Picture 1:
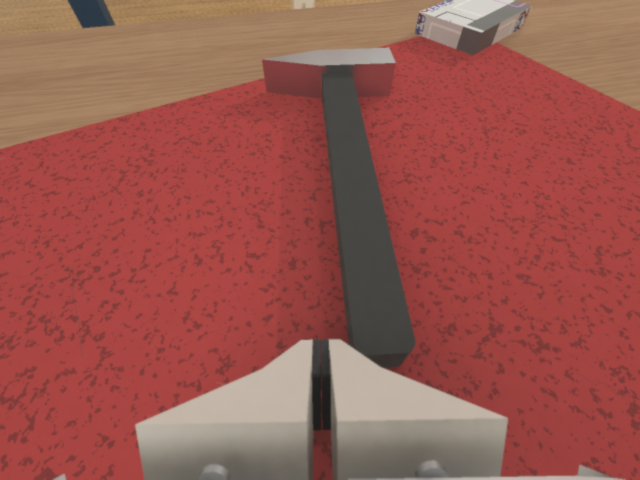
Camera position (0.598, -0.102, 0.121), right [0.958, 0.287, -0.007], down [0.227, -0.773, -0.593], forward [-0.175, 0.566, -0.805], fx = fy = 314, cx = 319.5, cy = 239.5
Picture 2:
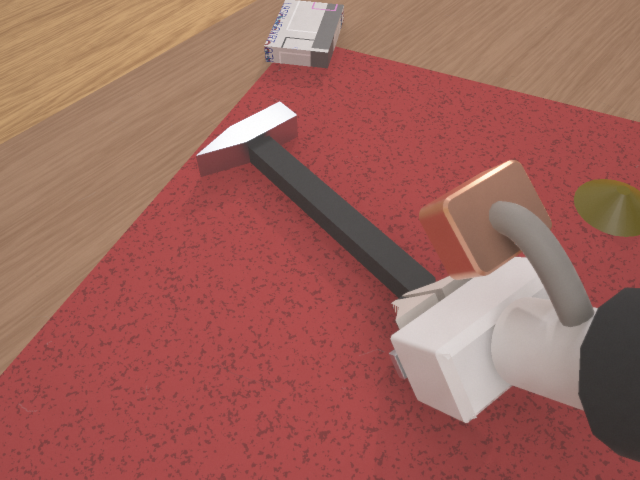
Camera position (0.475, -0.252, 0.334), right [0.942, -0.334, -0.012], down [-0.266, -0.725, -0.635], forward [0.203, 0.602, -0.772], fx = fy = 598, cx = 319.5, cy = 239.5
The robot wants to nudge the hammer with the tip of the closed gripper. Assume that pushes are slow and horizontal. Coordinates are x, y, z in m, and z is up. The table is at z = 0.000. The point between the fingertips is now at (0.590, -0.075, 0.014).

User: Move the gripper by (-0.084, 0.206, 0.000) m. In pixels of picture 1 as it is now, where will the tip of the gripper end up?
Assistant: (292, 56)

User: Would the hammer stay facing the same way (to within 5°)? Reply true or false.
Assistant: false

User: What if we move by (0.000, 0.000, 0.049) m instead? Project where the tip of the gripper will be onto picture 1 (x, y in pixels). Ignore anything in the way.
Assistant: (320, 297)
